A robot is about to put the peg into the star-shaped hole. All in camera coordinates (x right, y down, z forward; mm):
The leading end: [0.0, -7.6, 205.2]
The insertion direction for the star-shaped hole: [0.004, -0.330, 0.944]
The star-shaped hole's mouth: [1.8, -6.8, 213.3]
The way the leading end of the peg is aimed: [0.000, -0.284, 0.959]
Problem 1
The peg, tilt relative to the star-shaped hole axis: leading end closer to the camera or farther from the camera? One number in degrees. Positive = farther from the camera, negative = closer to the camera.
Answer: 3
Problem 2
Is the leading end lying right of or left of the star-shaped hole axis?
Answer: left
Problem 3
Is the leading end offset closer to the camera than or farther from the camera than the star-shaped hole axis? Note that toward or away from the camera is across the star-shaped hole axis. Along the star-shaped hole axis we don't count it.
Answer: closer
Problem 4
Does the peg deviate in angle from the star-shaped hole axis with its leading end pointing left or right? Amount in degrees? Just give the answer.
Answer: 0°
